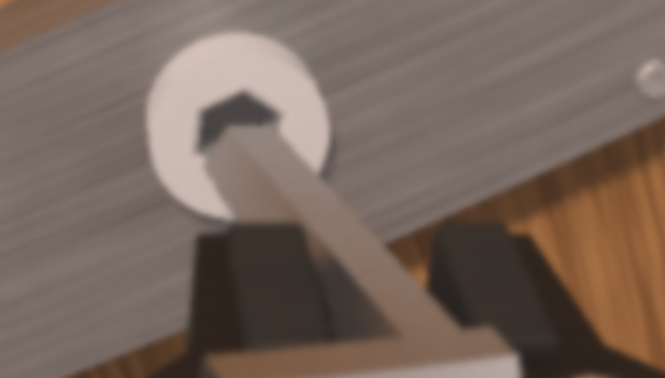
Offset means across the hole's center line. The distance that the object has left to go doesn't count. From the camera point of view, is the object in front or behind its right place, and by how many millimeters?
In front, 1.8 mm

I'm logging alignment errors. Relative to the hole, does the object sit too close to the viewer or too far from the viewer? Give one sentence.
It sits too close to the viewer.

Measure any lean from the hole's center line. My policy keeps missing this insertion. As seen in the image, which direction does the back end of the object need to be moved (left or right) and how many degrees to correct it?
Left, 11 degrees

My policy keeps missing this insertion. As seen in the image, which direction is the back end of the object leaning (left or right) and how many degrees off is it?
Right, 11 degrees
